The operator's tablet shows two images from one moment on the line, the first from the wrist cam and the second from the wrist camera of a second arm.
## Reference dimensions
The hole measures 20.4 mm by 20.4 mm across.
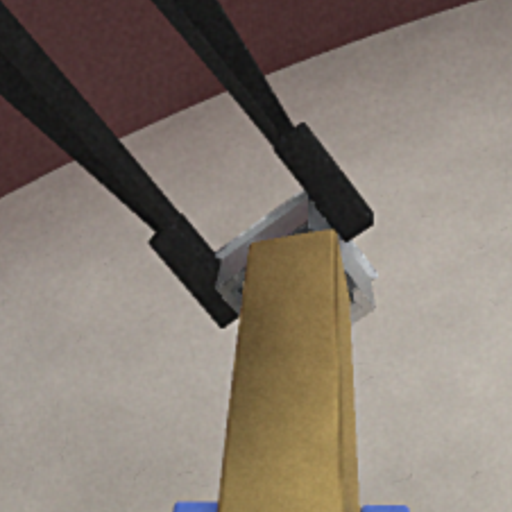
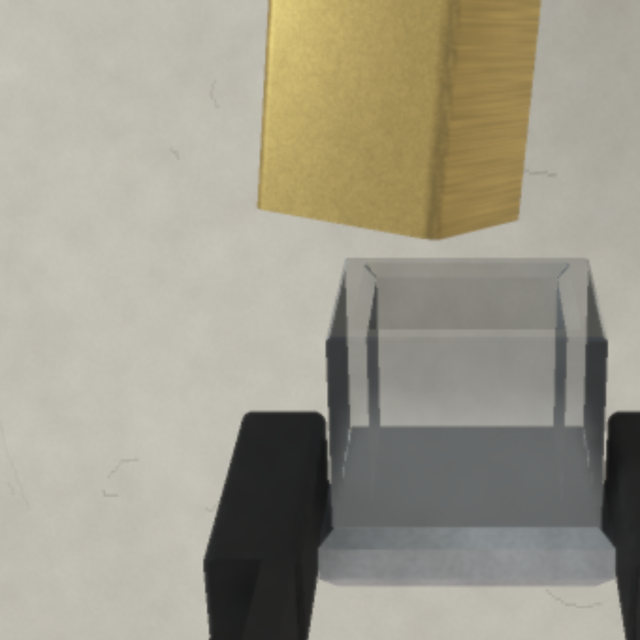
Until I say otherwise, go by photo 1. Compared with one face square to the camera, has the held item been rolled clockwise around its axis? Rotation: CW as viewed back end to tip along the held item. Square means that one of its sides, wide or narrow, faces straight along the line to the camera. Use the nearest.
no

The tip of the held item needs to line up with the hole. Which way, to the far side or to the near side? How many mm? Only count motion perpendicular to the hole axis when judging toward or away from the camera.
11.1 mm to the far side

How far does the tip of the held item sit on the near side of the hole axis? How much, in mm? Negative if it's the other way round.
+11.1

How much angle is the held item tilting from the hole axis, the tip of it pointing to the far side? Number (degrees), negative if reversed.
-8

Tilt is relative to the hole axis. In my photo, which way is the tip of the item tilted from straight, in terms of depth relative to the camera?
Toward the camera

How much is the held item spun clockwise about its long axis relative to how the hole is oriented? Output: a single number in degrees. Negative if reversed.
+26

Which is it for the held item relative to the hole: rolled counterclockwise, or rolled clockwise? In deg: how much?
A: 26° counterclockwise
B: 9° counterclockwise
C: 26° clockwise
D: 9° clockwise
C

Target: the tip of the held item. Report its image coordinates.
(299, 273)

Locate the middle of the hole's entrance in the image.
(295, 299)

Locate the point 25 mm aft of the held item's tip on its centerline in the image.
(297, 333)

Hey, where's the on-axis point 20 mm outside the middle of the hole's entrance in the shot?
(295, 333)

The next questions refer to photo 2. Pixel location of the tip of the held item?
(391, 213)

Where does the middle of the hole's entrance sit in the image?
(466, 294)

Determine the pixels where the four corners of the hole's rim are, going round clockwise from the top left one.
(376, 266), (557, 266), (567, 325), (366, 325)

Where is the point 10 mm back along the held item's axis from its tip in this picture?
(399, 111)

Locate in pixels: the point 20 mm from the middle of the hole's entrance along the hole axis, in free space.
(466, 106)

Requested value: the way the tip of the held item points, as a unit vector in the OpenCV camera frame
[-0.09, 0.95, 0.31]

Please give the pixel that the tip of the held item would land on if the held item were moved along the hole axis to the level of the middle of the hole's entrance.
(393, 319)

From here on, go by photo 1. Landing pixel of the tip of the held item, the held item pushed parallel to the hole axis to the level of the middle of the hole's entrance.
(300, 256)

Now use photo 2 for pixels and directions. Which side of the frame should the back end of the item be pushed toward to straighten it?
Left

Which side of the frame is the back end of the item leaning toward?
Right
